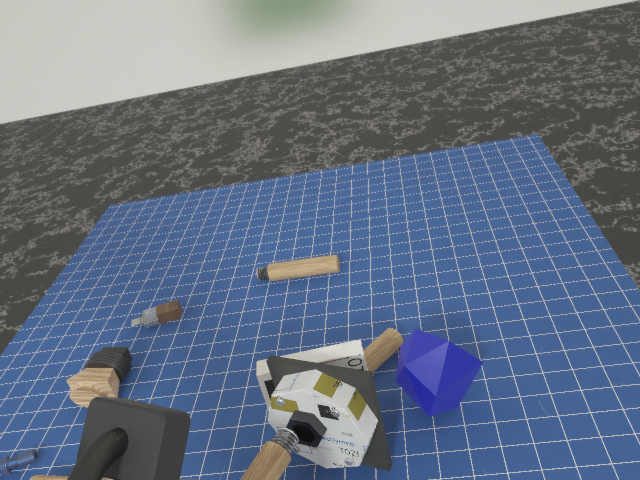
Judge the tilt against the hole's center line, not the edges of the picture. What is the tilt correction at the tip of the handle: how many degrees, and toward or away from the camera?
7° away from the camera
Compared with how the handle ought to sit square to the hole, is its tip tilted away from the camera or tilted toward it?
Toward it
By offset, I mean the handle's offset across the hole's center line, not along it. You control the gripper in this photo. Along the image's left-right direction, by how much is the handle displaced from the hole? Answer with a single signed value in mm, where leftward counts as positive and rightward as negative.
+8 mm
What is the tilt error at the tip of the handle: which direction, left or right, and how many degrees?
Right, 3°
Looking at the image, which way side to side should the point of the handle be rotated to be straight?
Left
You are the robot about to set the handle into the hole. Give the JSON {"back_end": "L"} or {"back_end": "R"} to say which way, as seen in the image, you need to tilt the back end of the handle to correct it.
{"back_end": "R"}
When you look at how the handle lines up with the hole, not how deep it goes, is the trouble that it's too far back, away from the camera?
No
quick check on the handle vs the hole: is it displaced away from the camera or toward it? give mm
toward the camera, 10 mm
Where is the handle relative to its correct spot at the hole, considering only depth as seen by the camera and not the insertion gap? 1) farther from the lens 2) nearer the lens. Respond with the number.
2
